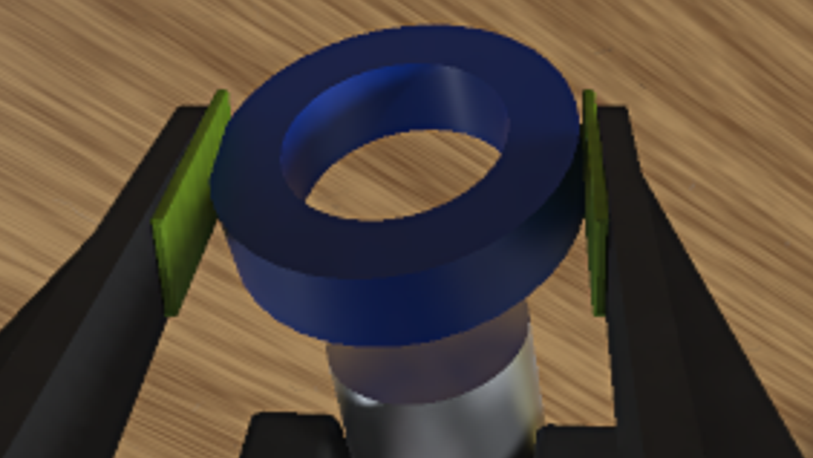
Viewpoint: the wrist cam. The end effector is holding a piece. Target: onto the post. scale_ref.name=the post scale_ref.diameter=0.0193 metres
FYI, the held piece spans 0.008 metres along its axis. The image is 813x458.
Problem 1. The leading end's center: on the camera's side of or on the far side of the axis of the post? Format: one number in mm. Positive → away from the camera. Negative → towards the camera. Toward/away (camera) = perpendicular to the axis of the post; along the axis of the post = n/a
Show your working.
Leading end at (410, 204), post at (428, 328)
Gap along the axis ≈ 12.2 mm
Pushed straight on, it lands at (430, 308)
Its miss has a component of 19.3 px away from the camera
Scale that way ≈ 6.93 px/mm
Offset = 19.3 / 6.93 = 2.8 mm
=> 2.8
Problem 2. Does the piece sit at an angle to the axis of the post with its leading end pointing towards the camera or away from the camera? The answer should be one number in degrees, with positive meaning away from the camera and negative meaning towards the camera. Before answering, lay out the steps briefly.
If it were straight, the piece would be seen about 56° from end-on
It's seen about 46° from end-on
Its back end leans 56 - 46 = 10° towards the camera, so its leading end points away from the camera
=> 10
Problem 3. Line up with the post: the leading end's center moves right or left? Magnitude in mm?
Left, 0.5 mm
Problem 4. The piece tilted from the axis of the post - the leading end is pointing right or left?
Right
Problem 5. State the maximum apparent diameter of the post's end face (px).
207 px
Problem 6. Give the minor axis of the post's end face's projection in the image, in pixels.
136 px
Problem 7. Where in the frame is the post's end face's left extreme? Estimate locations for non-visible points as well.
(326, 351)
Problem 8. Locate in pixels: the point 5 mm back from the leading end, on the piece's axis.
(401, 164)
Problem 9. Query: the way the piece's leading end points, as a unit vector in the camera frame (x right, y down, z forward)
[0.11, 0.82, 0.56]
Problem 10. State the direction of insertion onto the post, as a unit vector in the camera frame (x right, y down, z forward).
[0.12, 0.90, 0.42]
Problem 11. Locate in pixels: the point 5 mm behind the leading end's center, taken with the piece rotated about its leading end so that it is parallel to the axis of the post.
(401, 158)
